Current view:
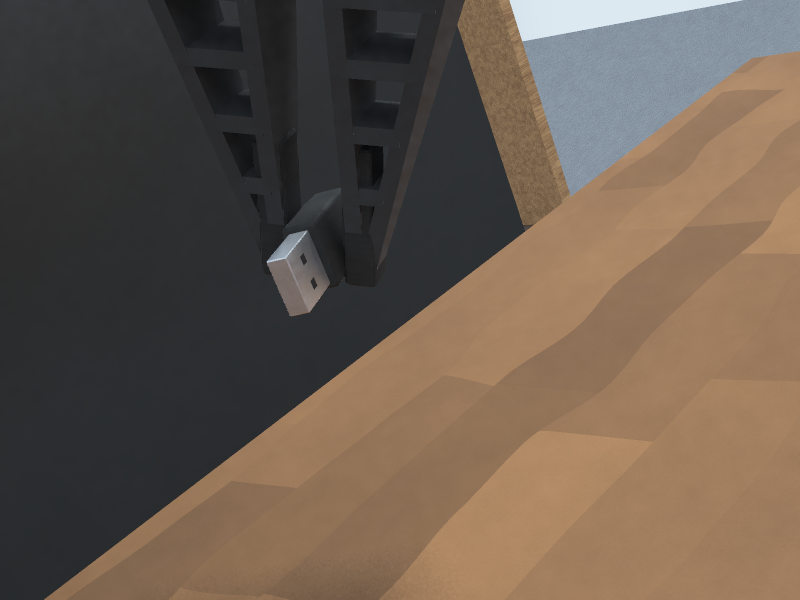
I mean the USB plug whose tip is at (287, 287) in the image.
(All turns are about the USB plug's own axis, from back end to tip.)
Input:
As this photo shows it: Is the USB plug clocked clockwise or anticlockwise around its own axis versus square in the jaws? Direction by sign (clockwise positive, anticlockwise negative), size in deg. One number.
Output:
-20
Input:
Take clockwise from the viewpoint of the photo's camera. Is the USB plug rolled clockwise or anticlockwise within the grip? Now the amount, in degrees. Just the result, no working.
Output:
Anticlockwise, 20°
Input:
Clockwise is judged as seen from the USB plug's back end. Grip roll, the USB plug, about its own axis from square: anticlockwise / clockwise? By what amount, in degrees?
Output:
Clockwise, 20°
